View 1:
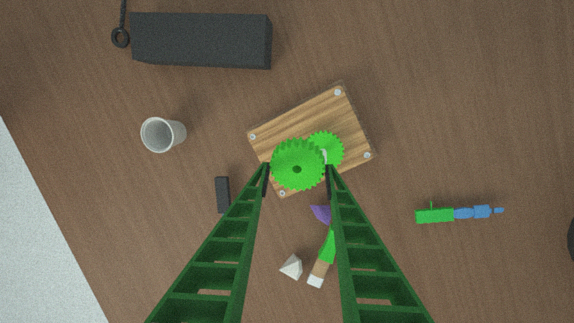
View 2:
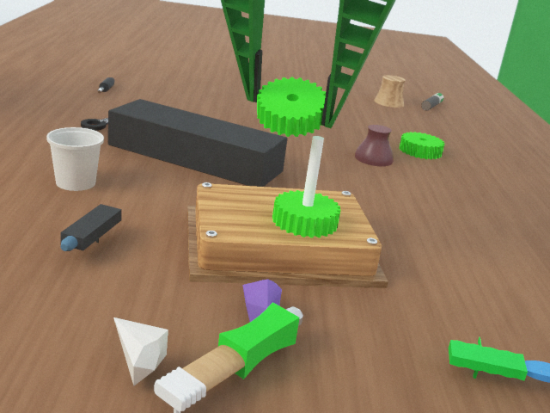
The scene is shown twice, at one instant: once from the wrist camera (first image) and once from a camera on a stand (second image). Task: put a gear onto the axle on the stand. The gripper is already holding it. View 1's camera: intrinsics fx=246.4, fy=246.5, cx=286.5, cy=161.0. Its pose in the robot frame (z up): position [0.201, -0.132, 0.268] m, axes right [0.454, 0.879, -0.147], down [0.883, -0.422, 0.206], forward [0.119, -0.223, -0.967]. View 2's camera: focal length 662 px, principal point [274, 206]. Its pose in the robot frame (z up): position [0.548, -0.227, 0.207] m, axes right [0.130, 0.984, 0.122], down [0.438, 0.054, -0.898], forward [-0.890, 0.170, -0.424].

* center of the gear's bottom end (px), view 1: [297, 160]
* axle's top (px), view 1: [322, 161]
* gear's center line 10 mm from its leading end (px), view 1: [297, 168]
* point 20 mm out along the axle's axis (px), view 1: [322, 167]
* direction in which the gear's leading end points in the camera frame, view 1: [0.10, -0.54, 0.84]
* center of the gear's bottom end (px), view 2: [291, 114]
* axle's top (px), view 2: [318, 137]
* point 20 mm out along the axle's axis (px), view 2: [324, 100]
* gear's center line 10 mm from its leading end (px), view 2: [292, 98]
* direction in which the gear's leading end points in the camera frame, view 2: [-0.03, 0.70, 0.71]
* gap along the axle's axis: 8.3 mm
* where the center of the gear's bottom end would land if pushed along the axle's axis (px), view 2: [289, 129]
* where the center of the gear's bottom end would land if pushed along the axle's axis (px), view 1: [299, 157]
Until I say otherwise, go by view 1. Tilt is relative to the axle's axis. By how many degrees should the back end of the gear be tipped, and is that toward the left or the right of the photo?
2°, toward the left.
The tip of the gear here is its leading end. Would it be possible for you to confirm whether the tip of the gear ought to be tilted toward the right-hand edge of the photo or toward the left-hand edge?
It ought to be tilted toward the right-hand edge.
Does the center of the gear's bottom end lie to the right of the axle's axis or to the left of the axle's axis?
left
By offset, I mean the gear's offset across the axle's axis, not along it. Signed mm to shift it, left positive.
-16.4 mm
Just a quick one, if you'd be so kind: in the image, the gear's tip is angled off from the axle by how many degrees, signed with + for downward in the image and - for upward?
-21°
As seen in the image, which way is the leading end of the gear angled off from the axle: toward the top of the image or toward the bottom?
top
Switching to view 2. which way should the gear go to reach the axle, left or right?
right
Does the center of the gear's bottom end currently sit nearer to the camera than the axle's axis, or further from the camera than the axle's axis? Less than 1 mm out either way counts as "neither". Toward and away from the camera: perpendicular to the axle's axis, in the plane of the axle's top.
further
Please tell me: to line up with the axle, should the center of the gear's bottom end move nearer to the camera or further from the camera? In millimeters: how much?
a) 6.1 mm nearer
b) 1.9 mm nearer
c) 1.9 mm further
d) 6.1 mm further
a
